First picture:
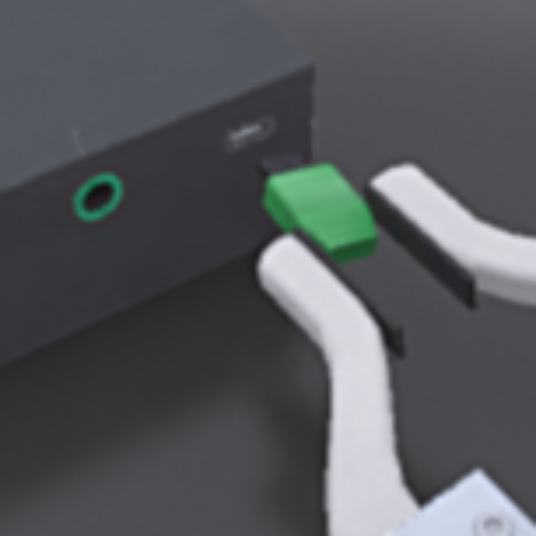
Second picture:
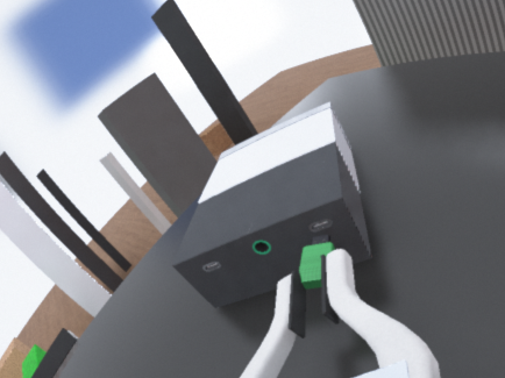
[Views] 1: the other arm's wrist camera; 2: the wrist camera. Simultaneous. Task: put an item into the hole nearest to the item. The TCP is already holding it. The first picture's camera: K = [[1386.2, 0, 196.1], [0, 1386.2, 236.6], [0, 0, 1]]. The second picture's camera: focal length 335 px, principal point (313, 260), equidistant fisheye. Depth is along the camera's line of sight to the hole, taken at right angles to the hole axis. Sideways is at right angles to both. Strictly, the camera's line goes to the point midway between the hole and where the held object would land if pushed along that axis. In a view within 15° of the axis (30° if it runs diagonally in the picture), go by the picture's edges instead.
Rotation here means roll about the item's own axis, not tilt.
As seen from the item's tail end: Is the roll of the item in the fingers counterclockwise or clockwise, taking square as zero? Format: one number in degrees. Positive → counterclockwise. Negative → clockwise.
-19
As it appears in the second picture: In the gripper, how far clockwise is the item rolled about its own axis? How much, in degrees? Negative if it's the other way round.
19
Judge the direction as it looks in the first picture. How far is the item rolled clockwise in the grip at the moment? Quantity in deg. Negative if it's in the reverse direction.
19
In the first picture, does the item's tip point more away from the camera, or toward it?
away
